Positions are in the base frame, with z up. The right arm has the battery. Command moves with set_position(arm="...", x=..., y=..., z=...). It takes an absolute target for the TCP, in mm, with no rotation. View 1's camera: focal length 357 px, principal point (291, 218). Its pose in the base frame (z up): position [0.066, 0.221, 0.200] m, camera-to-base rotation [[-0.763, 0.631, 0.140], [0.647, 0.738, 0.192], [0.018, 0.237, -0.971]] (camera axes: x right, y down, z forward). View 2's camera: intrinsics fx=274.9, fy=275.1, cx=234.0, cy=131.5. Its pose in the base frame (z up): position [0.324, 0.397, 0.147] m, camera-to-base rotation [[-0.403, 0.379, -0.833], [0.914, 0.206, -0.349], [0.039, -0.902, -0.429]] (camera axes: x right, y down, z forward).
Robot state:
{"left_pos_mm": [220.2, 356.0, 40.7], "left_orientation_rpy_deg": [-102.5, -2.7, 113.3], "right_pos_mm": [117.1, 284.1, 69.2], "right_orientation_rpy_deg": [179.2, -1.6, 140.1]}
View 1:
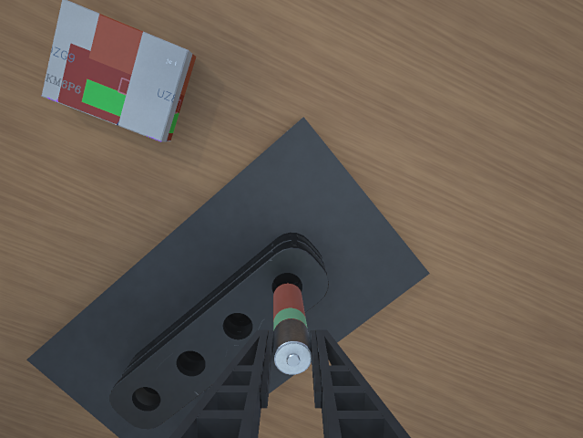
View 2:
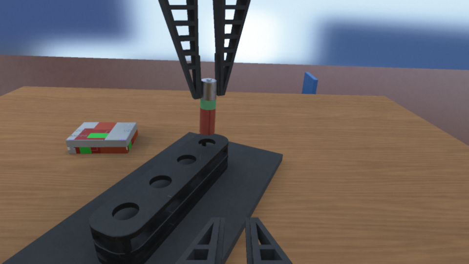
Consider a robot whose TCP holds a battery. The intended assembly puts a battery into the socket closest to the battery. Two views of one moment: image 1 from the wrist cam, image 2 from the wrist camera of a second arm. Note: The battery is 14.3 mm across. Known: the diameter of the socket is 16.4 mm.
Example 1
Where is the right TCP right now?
[117.1, 284.1, 69.2]

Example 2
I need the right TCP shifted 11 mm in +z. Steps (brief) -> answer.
Now at [117.1, 284.1, 69.2]
Move by [0.0, 0.0, 11.0]
x: 117.1 + 0.0 = 117.1
y: 284.1 + 0.0 = 284.1
z: 69.2 + 11.0 = 80.2
Final answer: set_position(arm="right", x=117.1, y=284.1, z=80.2)
